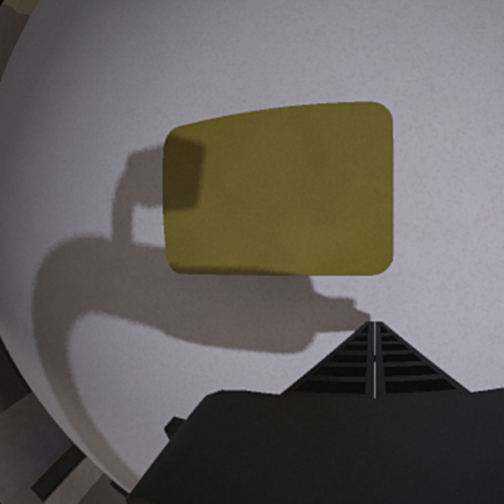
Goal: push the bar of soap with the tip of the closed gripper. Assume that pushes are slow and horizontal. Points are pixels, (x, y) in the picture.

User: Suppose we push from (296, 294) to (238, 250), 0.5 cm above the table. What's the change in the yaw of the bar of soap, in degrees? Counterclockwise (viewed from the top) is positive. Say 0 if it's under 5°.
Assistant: -14

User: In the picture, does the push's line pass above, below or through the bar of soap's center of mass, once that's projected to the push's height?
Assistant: Below it
